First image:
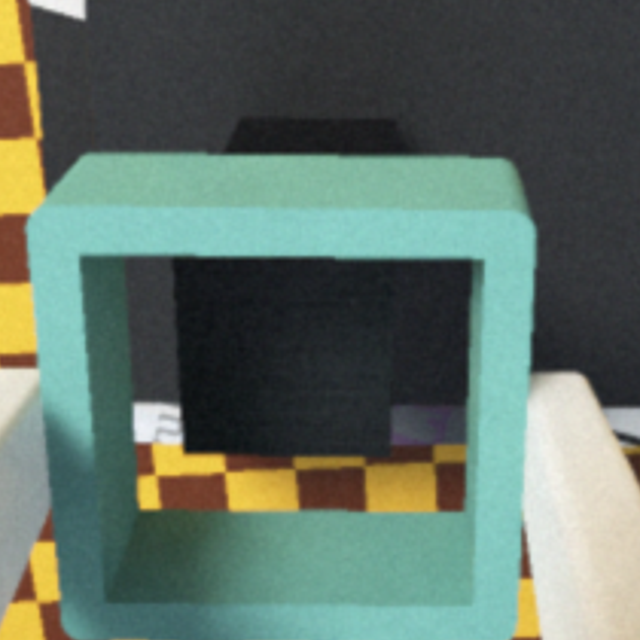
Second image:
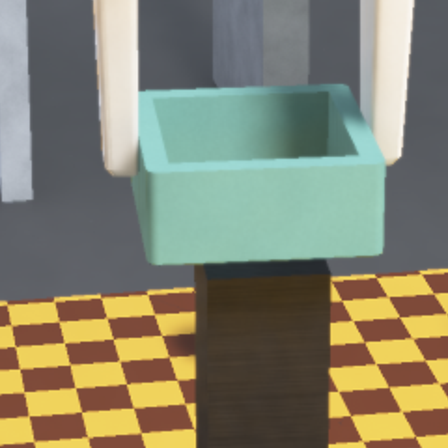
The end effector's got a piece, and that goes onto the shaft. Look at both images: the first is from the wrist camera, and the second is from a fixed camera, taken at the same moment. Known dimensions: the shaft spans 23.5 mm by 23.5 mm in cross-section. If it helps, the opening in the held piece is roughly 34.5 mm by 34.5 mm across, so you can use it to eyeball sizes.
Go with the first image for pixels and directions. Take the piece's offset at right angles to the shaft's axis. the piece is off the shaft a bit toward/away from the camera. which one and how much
toward, 4.2 mm
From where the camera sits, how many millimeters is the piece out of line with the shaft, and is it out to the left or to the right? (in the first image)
1.6 mm, to the right
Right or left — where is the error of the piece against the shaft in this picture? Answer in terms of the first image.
Right
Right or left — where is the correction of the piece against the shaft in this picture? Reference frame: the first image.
Left
